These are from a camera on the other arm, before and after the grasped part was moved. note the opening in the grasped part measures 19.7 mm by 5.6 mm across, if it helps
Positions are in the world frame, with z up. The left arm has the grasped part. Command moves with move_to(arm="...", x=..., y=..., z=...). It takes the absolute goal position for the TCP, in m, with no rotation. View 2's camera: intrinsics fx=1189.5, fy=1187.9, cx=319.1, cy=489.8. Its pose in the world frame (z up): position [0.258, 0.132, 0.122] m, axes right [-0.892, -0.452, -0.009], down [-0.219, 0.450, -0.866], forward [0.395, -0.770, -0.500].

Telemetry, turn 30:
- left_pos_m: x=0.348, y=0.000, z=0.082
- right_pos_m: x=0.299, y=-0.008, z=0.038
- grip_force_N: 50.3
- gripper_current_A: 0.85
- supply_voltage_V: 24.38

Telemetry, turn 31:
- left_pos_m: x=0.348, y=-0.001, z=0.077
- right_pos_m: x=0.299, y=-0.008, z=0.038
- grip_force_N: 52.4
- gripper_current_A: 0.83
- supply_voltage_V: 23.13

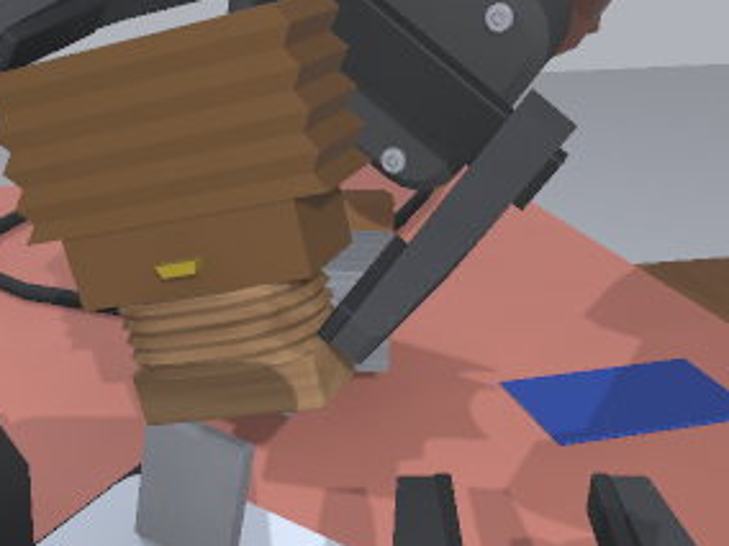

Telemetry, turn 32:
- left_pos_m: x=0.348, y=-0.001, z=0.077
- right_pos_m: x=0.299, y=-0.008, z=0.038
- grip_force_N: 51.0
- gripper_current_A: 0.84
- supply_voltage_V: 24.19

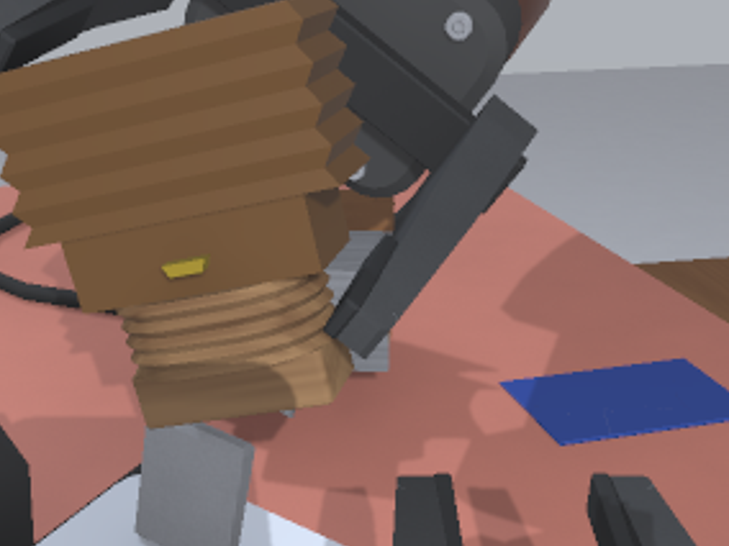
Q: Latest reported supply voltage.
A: 24.19 V
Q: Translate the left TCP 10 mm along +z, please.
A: move_to(arm="left", x=0.348, y=-0.001, z=0.087)
